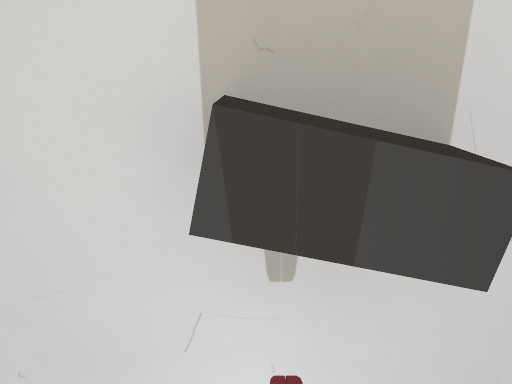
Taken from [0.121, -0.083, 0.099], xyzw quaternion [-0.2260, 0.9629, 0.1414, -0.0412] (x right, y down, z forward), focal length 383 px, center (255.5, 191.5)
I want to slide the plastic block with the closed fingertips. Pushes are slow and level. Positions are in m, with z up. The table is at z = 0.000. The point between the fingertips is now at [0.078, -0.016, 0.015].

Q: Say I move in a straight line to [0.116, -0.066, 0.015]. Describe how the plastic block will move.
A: It slides, and turns clockwise by about 25° (seen from above).
